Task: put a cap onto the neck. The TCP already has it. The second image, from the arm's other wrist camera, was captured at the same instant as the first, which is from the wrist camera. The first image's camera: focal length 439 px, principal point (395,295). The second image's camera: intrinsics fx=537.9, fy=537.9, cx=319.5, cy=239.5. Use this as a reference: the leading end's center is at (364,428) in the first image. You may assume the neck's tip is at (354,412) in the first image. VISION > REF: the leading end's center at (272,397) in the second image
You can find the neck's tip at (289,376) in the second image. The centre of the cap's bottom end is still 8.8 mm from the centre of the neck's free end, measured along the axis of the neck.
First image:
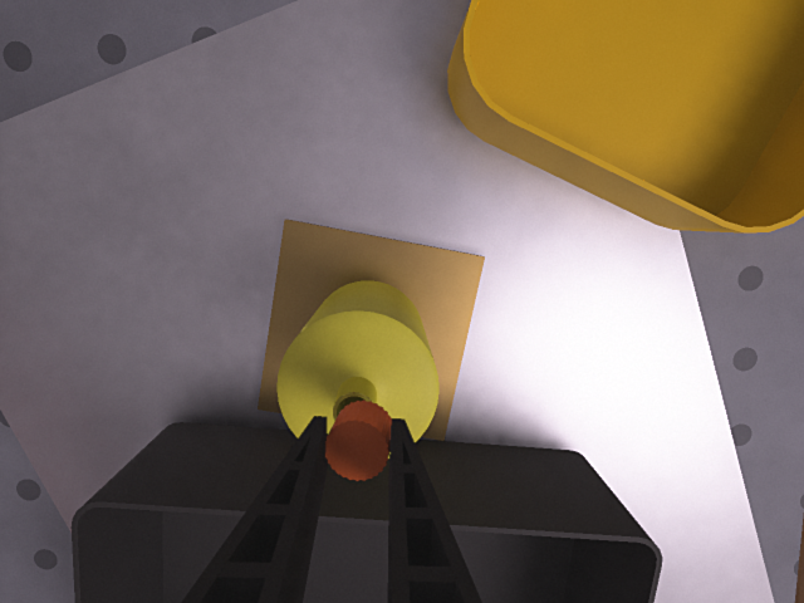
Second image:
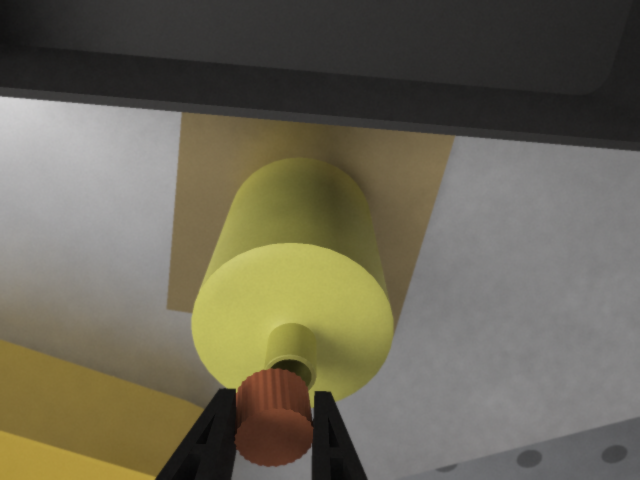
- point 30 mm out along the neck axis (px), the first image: (345,462)
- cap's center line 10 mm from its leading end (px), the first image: (358,444)
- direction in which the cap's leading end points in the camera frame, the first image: [0.10, -0.17, 0.98]
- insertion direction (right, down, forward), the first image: [-0.01, -0.18, 0.98]
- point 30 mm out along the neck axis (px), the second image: (283,468)
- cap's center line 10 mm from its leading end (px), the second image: (274,426)
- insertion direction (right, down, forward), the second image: [0.00, -0.44, 0.90]
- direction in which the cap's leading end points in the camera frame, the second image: [-0.12, -0.44, 0.89]
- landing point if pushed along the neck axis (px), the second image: (274,373)
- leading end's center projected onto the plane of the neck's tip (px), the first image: (366,415)

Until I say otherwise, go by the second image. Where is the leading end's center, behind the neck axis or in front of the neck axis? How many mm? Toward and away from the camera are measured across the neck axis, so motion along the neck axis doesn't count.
1 mm in front

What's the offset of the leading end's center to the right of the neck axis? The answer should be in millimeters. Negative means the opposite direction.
-4

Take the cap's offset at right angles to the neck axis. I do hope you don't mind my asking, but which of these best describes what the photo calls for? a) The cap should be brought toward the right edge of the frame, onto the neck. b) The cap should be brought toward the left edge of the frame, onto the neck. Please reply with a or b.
a

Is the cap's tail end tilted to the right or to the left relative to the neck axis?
right

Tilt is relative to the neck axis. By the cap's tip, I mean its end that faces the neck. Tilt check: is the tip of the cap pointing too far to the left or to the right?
left
